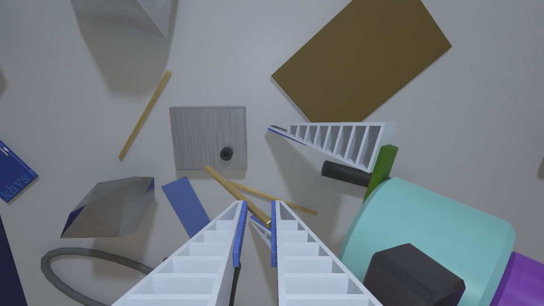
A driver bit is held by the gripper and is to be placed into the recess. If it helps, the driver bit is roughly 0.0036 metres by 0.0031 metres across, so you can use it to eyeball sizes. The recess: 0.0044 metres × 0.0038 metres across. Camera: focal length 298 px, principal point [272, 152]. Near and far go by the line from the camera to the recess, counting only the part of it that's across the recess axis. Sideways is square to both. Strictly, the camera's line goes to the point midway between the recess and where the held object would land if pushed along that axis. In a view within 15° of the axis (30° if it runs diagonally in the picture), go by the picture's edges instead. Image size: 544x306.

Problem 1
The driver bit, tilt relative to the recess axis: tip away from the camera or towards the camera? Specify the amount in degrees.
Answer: 17° away
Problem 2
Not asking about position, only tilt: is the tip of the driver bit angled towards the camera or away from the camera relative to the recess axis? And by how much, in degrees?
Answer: 17° away
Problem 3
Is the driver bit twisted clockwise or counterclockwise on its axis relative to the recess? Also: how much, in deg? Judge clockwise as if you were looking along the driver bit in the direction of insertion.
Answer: Unclear from this view: somewhere between 9° clockwise and 41° counterclockwise. A closer look or another angle would help.
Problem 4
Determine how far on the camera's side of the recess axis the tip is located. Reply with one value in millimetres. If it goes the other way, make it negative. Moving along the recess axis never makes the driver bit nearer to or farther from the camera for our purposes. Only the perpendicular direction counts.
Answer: 1
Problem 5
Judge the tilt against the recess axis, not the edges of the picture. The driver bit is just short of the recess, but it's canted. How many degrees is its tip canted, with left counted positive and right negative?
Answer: +24°
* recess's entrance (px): [226, 154]
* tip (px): [207, 167]
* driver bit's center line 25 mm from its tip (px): [221, 180]
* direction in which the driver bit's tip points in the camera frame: [-0.49, -0.23, 0.84]
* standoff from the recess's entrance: 39 mm
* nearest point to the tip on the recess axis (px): [216, 174]
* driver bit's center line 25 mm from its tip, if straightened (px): [196, 183]
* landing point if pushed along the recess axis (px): [218, 149]
